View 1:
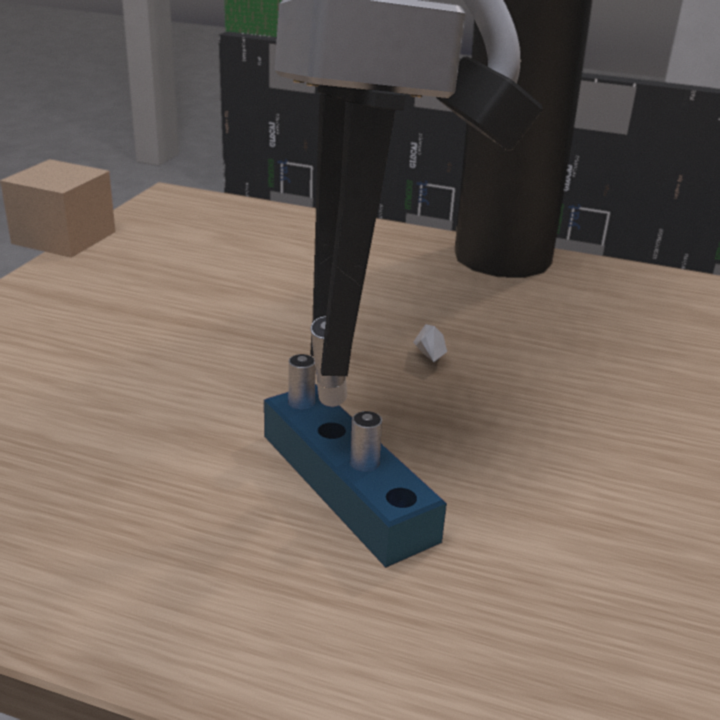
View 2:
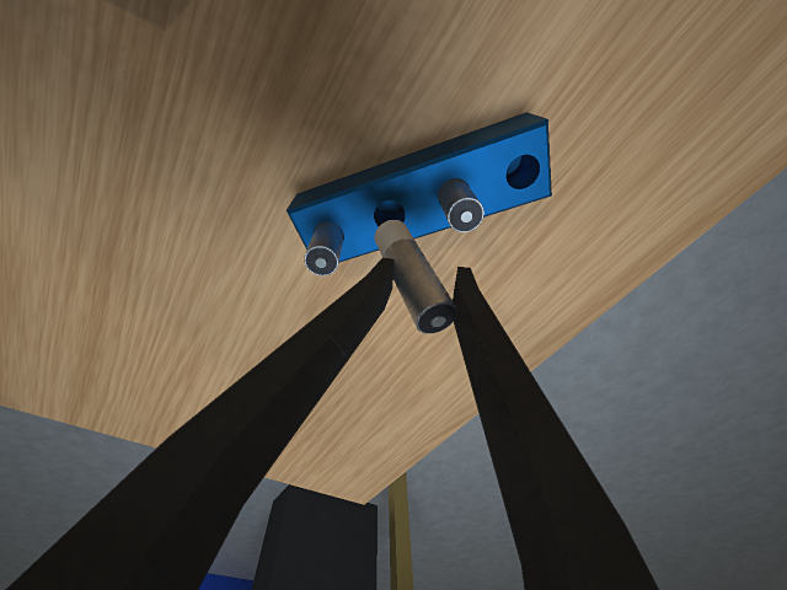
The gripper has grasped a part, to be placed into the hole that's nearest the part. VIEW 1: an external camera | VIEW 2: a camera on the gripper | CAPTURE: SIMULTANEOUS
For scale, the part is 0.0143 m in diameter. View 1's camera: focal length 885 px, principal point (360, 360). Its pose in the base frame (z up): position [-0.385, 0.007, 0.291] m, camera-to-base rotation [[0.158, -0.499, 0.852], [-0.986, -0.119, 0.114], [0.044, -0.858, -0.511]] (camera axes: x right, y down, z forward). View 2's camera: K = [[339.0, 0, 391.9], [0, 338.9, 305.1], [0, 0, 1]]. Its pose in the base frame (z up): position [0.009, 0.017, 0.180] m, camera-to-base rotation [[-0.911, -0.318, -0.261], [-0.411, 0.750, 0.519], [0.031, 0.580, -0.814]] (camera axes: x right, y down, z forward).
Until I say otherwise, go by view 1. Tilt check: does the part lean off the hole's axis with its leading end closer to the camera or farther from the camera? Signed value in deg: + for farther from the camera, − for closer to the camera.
18
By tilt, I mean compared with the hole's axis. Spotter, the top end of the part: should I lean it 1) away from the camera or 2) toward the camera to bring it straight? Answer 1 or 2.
1
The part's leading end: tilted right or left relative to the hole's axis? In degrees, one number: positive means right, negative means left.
5
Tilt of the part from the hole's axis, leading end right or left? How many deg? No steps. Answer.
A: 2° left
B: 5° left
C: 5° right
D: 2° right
C
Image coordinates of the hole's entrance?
(331, 430)
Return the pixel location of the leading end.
(333, 395)
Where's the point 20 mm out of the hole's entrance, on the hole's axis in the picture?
(332, 398)
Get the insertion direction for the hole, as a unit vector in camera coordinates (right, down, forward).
[-0.04, 0.86, 0.51]
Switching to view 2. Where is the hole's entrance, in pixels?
(389, 216)
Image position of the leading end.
(390, 234)
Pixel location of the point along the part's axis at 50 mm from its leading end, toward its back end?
(437, 319)
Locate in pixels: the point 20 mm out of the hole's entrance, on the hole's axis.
(390, 233)
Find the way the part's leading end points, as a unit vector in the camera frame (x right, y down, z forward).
[-0.30, -0.68, 0.67]
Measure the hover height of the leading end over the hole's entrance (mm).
21 mm
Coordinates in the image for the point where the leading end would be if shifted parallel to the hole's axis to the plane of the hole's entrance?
(389, 215)
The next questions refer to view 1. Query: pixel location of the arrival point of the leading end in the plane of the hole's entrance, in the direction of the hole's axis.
(332, 430)
